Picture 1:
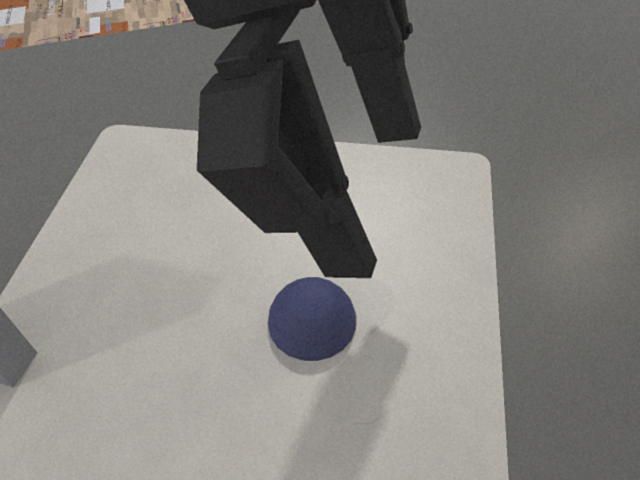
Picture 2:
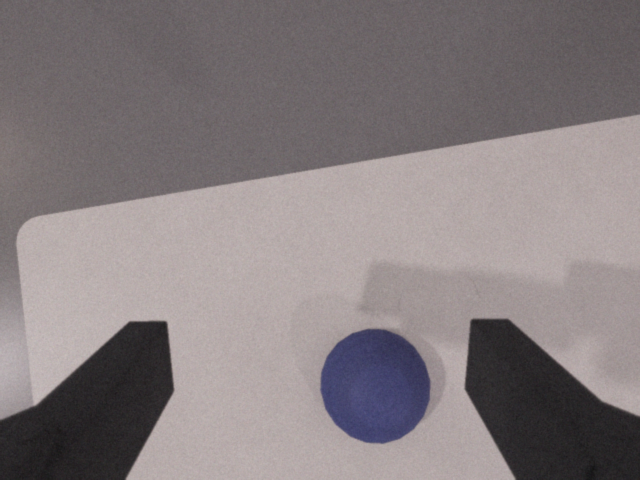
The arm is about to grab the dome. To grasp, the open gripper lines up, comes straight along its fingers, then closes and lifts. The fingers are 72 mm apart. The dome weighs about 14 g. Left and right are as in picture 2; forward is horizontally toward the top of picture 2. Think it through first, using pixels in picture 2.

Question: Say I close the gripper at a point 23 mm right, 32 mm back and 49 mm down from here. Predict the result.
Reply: Open fingertips: (282, 425) and (488, 423)
Their height above the table: 27 mm
Way in: clear.
Between the pads: nothing. They close 6 mm short of it.
Answer: The fingers miss it, and close on air.
